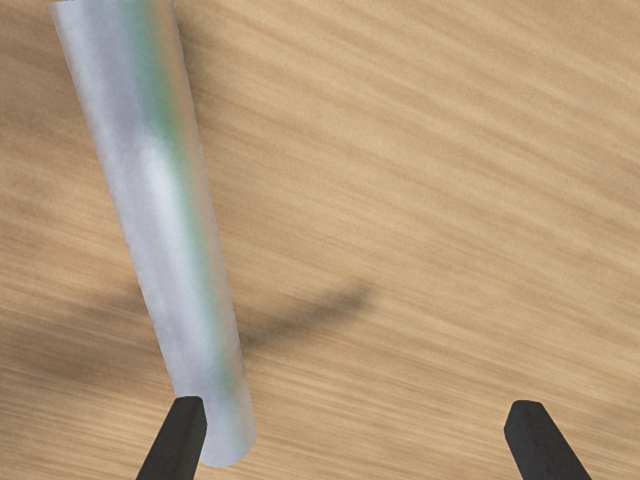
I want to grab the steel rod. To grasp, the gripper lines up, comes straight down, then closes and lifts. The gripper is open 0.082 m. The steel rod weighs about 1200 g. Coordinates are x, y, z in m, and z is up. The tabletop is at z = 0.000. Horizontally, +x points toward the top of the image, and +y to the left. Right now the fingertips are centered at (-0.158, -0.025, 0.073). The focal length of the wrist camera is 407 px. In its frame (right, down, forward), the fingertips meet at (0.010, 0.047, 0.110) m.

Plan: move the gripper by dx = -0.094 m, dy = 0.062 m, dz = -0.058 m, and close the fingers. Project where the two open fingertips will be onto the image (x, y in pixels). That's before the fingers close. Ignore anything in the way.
(137, 435) and (298, 437)

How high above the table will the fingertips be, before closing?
0.015 m

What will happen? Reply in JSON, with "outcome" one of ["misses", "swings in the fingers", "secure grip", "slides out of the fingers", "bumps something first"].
{"outcome": "swings in the fingers"}

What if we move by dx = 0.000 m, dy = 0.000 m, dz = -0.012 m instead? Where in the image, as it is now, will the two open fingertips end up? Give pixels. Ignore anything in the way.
(215, 377) and (491, 381)
